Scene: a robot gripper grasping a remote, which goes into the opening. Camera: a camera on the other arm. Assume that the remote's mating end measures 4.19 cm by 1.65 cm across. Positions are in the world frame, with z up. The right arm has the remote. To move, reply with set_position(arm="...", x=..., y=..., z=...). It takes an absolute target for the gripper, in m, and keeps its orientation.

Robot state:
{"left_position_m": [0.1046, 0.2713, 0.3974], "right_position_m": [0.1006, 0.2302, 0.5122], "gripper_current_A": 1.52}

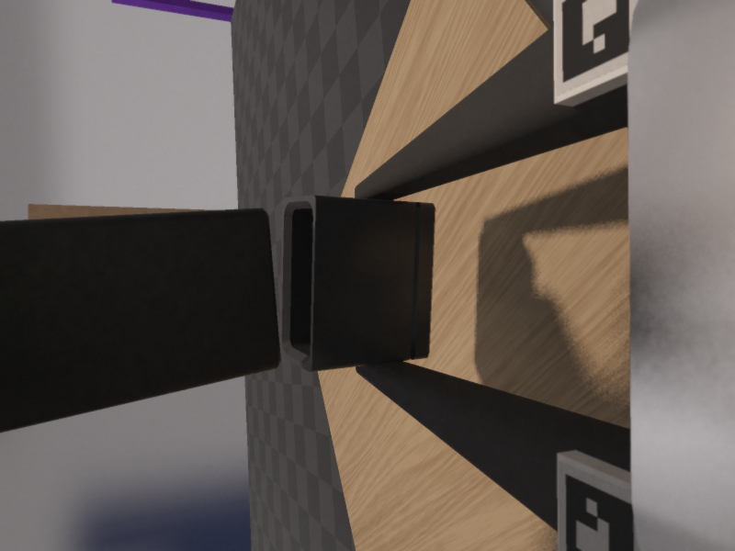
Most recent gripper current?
1.52 A
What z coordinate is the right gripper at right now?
0.5122
